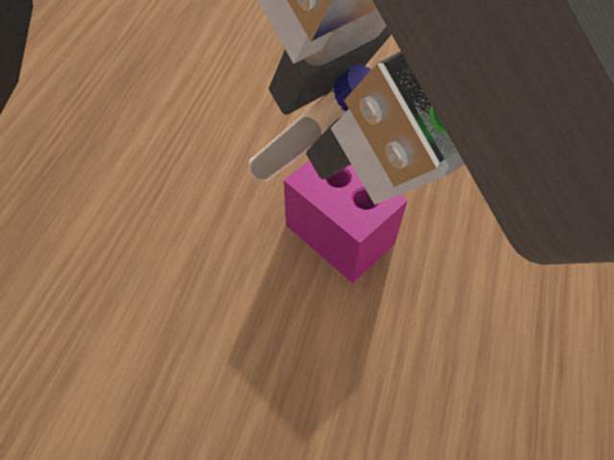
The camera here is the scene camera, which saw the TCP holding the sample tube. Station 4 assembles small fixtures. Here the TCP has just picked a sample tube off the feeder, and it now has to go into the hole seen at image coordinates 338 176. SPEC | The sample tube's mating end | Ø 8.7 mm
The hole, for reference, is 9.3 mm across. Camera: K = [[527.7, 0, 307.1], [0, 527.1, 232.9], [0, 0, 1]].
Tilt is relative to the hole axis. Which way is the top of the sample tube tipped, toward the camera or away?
toward

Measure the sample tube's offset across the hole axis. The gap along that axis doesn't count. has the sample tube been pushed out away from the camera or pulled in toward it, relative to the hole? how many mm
pulled in toward the camera, 18.0 mm

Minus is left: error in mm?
-27.7 mm

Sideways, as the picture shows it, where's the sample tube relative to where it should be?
Too far left

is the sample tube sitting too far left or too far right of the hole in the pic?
too far left

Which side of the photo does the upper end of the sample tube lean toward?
The right.
